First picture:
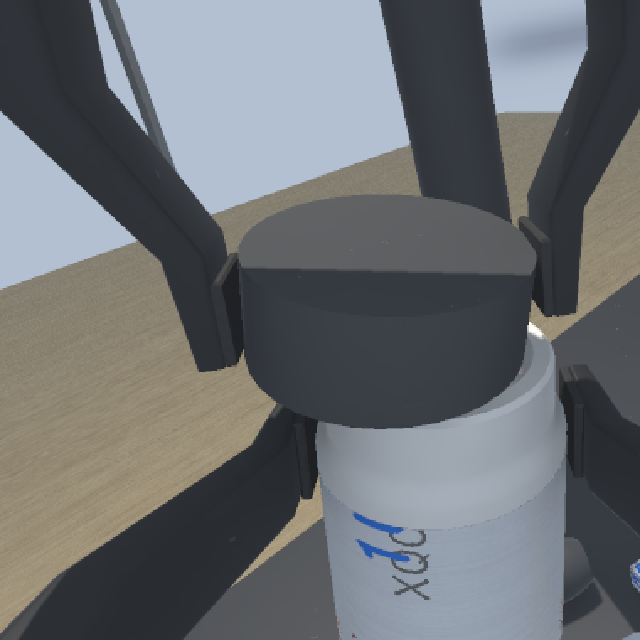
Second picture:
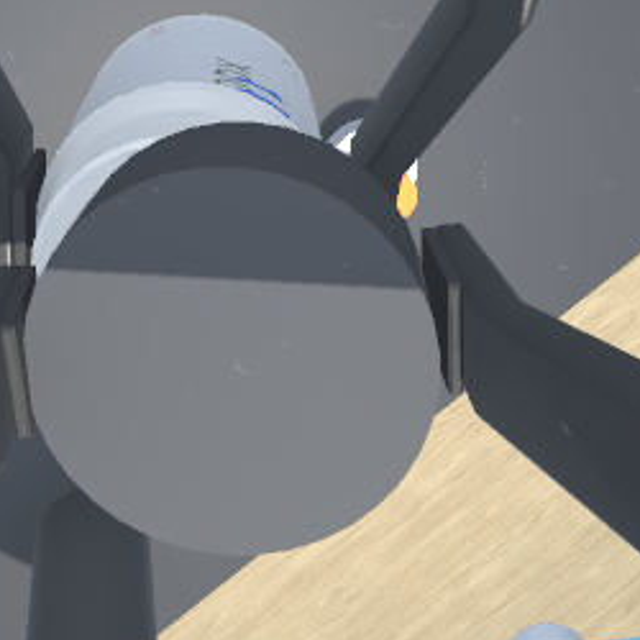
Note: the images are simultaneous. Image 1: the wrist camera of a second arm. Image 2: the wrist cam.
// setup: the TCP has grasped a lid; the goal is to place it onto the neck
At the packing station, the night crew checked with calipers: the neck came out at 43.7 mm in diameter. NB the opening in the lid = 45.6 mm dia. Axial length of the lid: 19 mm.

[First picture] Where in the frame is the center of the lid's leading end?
(389, 336)
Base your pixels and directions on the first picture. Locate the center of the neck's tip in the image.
(438, 351)
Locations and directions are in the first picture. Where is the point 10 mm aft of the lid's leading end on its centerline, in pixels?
(391, 288)
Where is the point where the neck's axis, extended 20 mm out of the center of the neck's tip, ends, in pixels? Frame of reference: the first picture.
(433, 252)
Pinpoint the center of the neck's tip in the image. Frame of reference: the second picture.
(181, 279)
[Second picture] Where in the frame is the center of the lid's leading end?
(243, 294)
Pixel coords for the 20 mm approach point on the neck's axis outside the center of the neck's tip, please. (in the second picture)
(171, 363)
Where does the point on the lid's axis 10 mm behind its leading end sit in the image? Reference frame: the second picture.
(236, 329)
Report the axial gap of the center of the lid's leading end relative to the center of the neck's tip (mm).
4
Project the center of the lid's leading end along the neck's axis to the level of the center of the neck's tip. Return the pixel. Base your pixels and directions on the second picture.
(243, 279)
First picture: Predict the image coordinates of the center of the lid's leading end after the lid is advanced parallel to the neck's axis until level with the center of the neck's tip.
(391, 354)
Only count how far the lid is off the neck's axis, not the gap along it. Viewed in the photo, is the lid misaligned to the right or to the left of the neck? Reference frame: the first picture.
Left
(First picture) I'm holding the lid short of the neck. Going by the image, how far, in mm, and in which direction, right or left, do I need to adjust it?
9 mm, right
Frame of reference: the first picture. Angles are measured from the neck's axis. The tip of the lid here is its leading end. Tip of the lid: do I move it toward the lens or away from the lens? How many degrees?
Toward the lens, 4°
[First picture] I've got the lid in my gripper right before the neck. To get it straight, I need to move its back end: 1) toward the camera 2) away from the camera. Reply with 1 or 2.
2
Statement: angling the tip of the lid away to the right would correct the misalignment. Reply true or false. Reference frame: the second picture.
false
